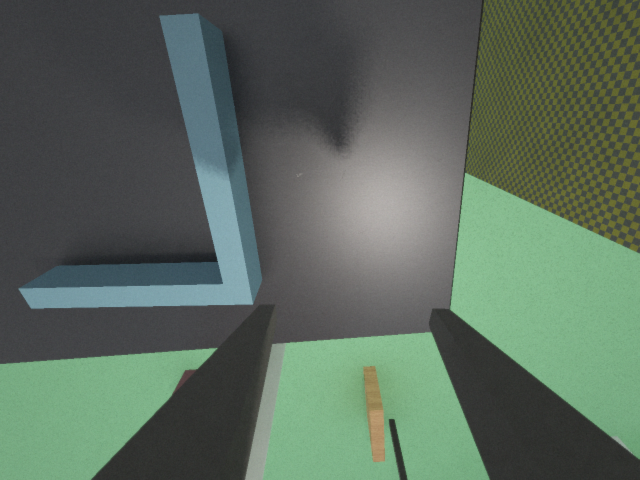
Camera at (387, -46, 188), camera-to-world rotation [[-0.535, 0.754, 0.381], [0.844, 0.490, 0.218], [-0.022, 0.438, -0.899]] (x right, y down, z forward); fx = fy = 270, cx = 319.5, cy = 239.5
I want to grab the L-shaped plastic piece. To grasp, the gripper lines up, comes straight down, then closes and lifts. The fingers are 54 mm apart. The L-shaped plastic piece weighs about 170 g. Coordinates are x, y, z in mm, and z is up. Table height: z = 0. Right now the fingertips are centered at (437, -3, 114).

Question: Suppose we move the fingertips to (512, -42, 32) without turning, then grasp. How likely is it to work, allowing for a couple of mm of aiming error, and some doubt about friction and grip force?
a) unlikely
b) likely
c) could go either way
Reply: c

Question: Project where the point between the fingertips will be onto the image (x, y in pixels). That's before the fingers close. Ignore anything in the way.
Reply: (234, 279)
